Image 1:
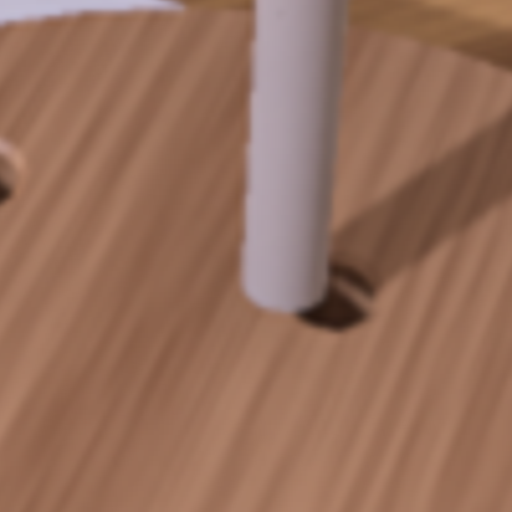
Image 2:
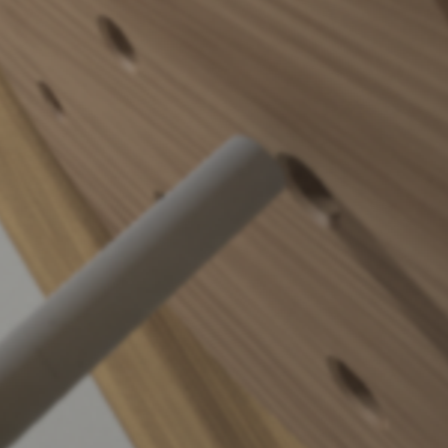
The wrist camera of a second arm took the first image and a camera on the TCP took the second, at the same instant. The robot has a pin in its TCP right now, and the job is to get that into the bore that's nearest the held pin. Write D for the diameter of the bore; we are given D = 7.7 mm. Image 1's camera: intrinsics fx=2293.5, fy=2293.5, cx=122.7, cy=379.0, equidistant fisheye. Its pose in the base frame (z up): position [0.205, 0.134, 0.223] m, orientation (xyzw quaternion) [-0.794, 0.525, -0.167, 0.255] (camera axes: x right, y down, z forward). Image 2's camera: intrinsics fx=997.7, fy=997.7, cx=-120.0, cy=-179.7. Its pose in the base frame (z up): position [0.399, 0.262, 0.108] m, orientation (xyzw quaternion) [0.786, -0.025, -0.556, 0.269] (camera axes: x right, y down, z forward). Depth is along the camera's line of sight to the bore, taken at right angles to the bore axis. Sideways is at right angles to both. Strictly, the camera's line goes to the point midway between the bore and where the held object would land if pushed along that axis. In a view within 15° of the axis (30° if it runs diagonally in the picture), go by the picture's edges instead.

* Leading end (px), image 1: (284, 283)
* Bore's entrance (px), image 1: (333, 290)
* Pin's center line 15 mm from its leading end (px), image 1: (293, 149)
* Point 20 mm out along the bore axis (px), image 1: (350, 144)
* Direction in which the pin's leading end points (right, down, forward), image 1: [-0.01, 0.73, 0.68]
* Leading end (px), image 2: (256, 164)
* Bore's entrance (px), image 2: (307, 190)
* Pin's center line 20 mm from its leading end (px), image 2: (133, 276)
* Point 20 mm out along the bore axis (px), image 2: (164, 292)
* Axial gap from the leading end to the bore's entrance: 3.3 mm
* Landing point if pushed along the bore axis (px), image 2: (278, 149)
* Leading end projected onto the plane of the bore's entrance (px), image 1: (282, 305)

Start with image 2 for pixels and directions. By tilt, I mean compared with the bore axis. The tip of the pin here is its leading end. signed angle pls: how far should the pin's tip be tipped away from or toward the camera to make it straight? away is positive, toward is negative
-10°

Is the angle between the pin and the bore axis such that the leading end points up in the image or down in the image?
Up

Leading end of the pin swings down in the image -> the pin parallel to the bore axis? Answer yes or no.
Yes

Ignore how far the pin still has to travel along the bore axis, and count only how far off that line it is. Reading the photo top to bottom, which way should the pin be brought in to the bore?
Toward the bottom

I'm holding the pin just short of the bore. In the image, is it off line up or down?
up
